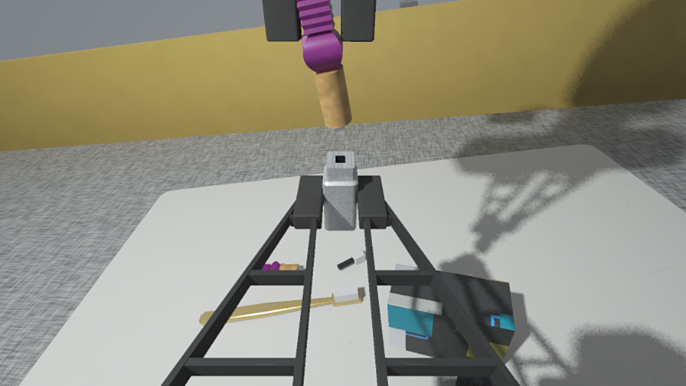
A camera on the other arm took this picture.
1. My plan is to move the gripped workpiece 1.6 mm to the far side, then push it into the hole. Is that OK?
No. That move goes the wrong way. Tilt the gripped workpiece's tail end 10.7 degrees right, pivoting on its leading end. Move the gripped workpiece 1.6 mm to the near side. Then push it straight in.

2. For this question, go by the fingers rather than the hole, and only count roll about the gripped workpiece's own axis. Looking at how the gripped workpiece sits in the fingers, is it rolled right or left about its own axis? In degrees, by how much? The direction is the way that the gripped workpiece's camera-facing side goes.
Hard to tell from this view: probably between 14.0 degrees left and 19.0 degrees right. I'd look again from closer, or from another side.
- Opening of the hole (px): (340,159)
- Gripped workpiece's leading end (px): (341,132)
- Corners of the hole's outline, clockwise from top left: (335,155), (345,155), (345,163), (335,163)
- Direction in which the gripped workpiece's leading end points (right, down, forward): [0.18, 0.81, 0.56]
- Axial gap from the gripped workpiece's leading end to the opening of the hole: 10.0 mm
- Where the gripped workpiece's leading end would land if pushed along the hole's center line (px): (341,157)
